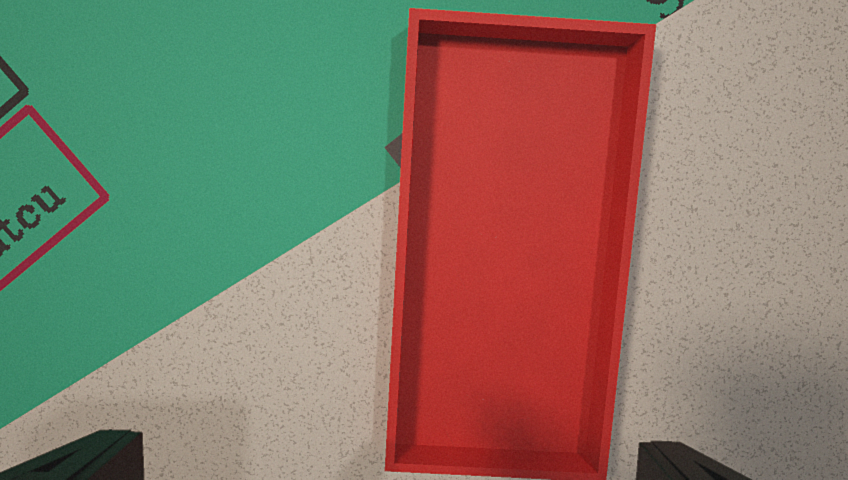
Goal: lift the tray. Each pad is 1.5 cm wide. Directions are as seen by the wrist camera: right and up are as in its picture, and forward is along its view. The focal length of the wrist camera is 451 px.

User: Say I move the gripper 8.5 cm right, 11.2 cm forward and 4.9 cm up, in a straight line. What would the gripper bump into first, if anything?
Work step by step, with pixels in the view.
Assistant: Path of the gripper's tip: [391, 479] to [619, 215]
Height above the table: 13.5 cm to 1.9 cm
Nothing is in the way.
Answer: Nothing
